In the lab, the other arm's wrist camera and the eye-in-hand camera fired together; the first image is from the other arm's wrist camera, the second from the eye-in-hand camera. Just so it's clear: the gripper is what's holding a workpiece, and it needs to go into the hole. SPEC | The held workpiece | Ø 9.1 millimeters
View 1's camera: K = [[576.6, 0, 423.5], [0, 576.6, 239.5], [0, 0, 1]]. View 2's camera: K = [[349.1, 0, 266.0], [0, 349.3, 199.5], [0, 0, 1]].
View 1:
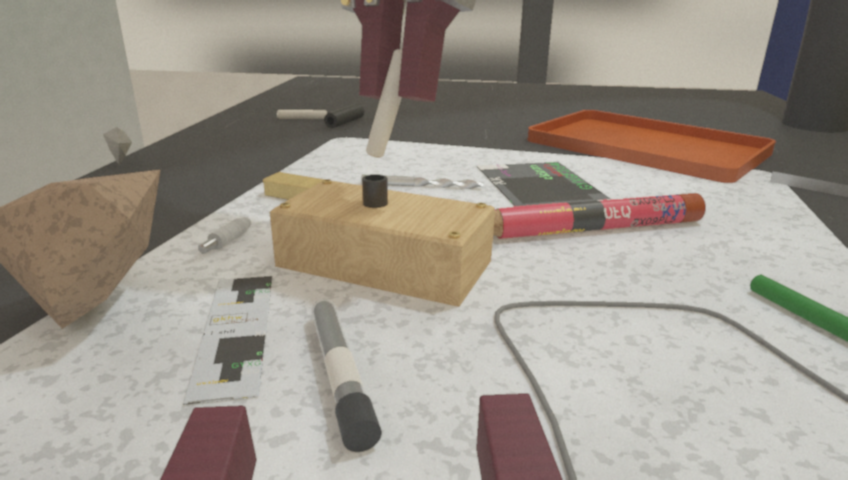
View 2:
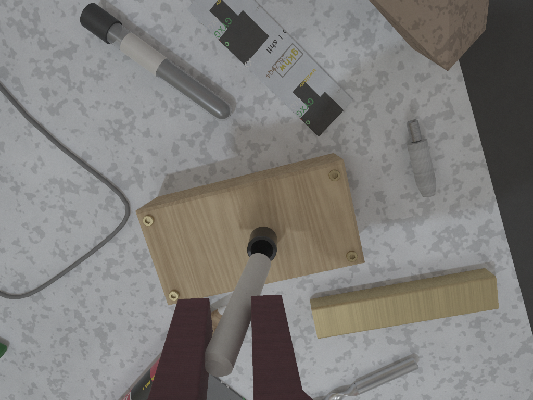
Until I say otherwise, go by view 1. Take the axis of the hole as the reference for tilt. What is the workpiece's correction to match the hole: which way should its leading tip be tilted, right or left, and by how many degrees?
Right, 18 degrees
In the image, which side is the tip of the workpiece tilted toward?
Left
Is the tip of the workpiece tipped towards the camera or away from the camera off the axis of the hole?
towards
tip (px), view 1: [373, 155]
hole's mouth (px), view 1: [374, 177]
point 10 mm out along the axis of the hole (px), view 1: [374, 157]
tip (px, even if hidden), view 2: [260, 260]
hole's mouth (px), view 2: [261, 250]
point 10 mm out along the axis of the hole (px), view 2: [260, 259]
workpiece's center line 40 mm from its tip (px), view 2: [226, 341]
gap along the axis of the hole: 11 mm
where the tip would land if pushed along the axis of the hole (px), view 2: [262, 250]
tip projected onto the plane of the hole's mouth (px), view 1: [374, 177]
